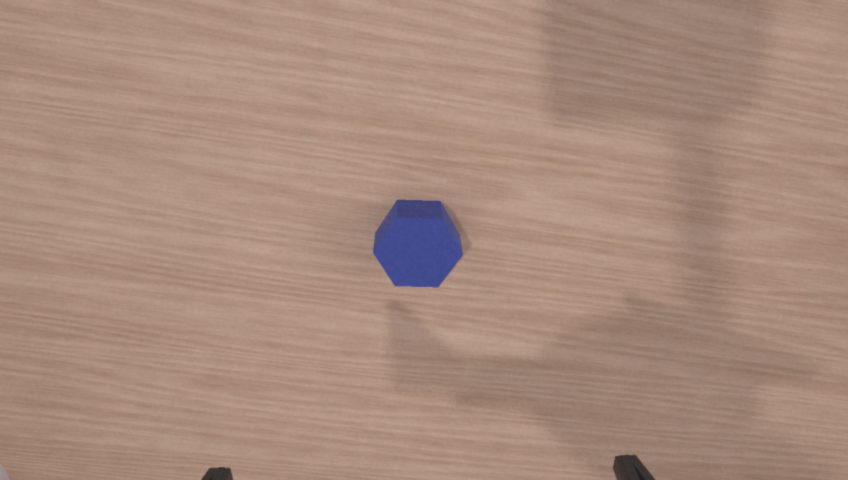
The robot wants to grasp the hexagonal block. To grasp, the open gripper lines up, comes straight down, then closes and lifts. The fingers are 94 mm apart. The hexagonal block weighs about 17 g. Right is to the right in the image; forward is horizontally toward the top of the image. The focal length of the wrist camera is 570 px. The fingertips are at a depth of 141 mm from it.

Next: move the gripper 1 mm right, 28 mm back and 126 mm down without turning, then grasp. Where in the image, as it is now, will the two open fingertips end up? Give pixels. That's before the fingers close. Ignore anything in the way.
(319, 291) and (521, 285)

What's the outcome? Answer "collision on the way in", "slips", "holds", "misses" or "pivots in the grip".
misses

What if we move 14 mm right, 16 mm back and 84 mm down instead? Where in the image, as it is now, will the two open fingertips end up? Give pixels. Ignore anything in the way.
(334, 322) and (574, 315)

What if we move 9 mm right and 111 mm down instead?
(327, 253) and (551, 247)

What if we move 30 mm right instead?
(356, 471) and (734, 459)

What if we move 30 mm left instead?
(109, 475) and (493, 463)
